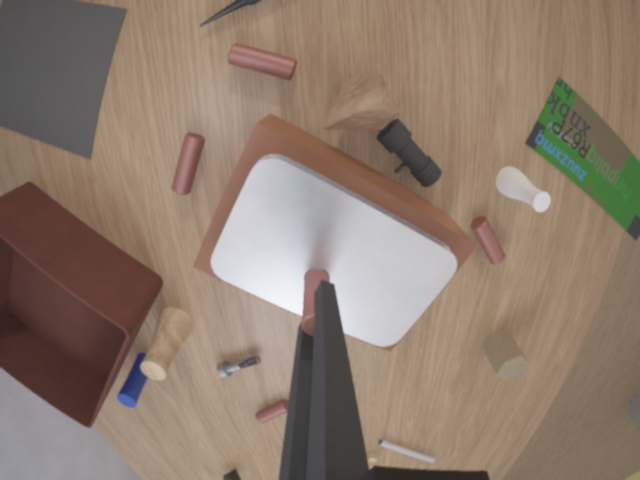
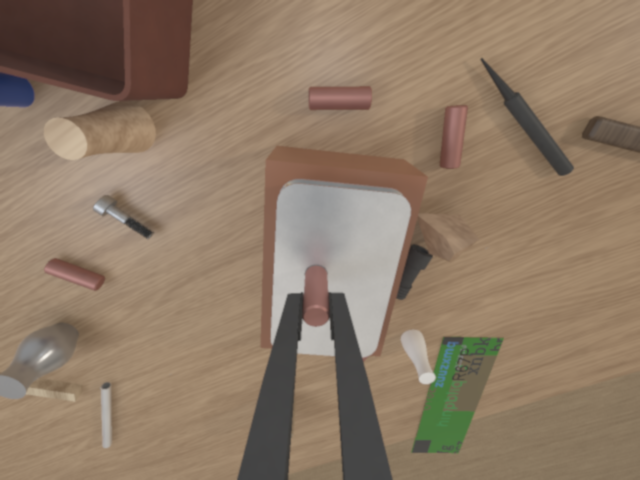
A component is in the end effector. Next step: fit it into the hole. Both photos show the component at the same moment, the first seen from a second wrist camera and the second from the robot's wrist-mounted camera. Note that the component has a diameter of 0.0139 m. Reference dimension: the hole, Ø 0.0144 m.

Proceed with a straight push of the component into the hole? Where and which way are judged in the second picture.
Yes. It's lined up and straight, so slide it straight in.
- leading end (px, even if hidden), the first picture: (316, 279)
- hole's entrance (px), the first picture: (316, 278)
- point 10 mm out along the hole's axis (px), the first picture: (316, 289)
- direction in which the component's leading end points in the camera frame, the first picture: [-0.01, -0.44, 0.90]
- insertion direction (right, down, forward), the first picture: [-0.01, -0.44, 0.90]
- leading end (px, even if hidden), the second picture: (316, 274)
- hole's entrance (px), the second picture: (316, 274)
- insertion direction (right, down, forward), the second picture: [-0.01, -0.44, 0.90]
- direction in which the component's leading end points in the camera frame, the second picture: [-0.01, -0.44, 0.90]
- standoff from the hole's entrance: 0.1 mm
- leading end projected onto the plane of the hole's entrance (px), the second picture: (316, 274)
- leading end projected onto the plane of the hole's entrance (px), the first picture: (316, 278)
